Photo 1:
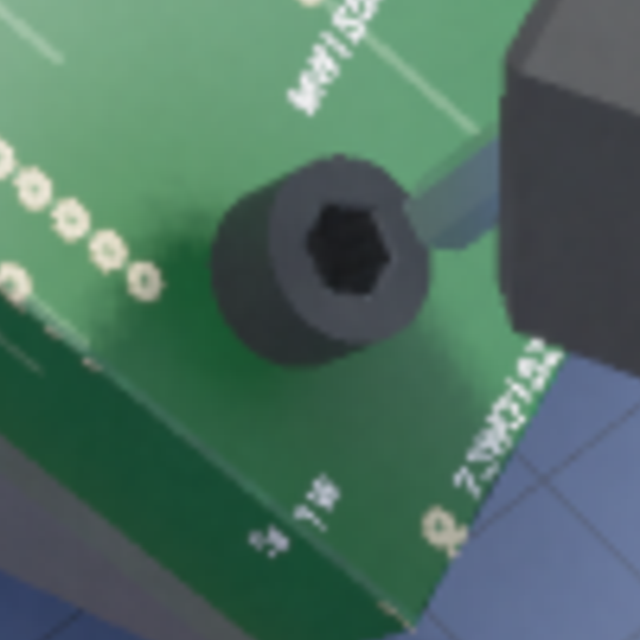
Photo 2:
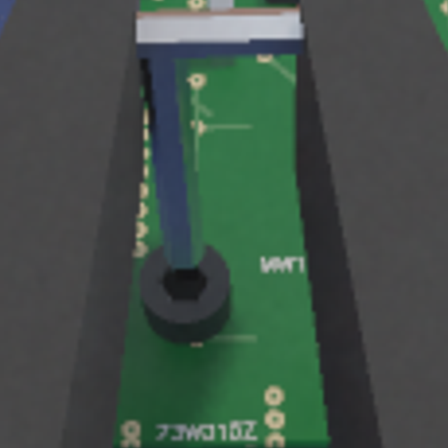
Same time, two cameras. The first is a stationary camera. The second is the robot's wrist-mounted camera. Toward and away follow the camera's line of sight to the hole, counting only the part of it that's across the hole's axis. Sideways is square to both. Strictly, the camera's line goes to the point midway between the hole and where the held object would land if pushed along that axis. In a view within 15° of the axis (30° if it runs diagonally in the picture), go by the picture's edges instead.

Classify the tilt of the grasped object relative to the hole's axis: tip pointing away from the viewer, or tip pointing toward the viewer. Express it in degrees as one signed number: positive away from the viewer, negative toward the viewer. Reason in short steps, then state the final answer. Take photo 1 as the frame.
If it were straight, the grasped object would be seen about 36° from end-on
It's seen about 33° from end-on
Its back end leans 36 - 33 = 3° toward the viewer, so its tip points away from the viewer
So: 3

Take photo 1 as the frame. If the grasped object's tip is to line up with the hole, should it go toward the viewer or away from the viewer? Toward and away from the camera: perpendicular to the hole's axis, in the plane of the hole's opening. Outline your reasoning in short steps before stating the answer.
Photo 1: tip at (439, 215), hole at (351, 248)
Photo 2: tip at (184, 255), hole at (184, 280)
Let g be the gap along the axis, d the offset away from photo 1's camera, and s the offset downward in photo 1
s ≈ 0.4 mm
In photo 1 it looks 4.8 mm out along the axis: 0.57 g + 0.82 d = 4.8
In photo 2 it looks 2.5 mm out along the axis: 0.43 g - 0.55 d - 0.72 s = 2.5
Solving: g = 7.4 mm, d = 0.7 mm
So: toward
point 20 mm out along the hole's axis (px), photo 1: (567, 147)
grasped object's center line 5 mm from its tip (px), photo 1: (483, 182)
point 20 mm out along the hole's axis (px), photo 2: (172, 193)
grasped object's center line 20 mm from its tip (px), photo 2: (172, 140)
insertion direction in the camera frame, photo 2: [0.05, 0.58, 0.81]
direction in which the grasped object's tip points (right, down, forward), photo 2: [0.05, 0.68, 0.73]
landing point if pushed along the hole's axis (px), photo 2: (188, 285)
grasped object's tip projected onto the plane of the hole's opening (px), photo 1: (363, 250)
